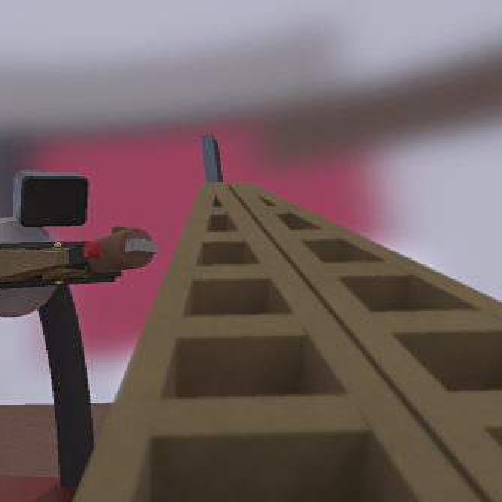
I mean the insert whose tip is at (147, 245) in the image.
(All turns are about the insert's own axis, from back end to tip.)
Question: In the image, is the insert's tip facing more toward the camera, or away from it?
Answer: toward
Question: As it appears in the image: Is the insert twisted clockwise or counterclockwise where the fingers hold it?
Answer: clockwise
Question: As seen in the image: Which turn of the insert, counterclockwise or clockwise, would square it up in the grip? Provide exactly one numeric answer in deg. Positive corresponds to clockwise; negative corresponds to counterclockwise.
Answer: -9
